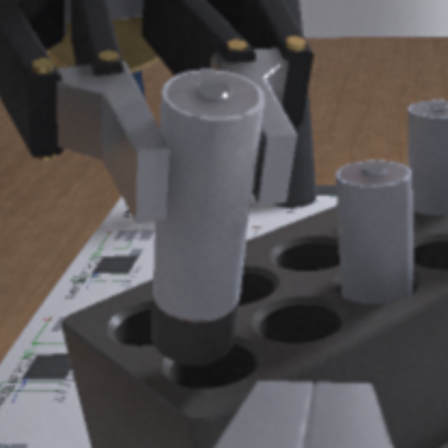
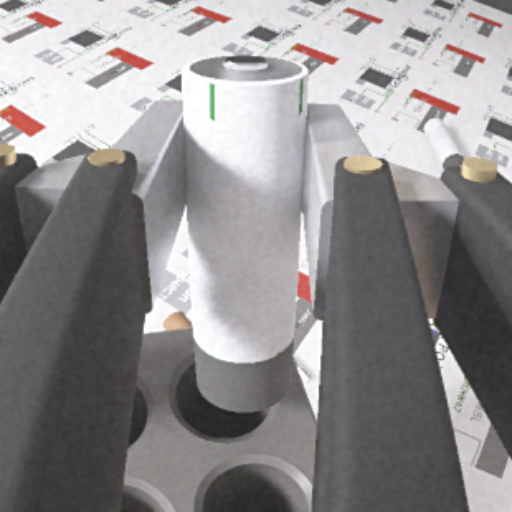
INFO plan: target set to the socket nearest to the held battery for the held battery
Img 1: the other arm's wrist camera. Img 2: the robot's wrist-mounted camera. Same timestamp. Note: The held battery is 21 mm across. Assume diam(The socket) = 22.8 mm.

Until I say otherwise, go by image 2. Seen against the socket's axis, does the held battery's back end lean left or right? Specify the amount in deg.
Left, 6°

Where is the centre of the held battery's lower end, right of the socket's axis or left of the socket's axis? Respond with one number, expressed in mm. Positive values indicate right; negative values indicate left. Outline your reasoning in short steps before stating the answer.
Bottom at (243, 379), socket at (223, 392)
Gap along the axis ≈ 8.4 mm
Pushed straight in, it lands at (241, 394)
Its miss has a component of 17.4 px right
Scale that way ≈ 4.28 px/mm
Offset = 17.4 / 4.28 = 4.1 mm
Answer: 4.1

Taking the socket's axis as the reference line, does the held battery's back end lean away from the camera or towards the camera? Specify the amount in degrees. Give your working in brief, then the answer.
If it were straight, the held battery would be seen about 28° from end-on
It's seen about 45° from end-on
Its back end leans 45 - 28 = 17° away from the camera, so its bottom points towards the camera
Answer: Away, 17°
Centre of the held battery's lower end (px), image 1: (192, 336)
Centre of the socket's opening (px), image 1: (212, 360)
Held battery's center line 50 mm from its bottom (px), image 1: (205, 172)
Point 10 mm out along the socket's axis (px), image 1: (207, 327)
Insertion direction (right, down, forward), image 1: [0.04, 0.82, 0.58]
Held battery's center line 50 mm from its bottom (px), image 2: (244, 177)
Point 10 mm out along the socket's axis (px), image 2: (226, 373)
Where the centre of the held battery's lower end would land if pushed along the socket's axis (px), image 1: (197, 364)

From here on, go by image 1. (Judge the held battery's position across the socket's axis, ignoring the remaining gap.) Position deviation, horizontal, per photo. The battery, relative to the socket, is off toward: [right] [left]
Left

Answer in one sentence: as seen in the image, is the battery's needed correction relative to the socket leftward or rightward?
Its needed correction is rightward.
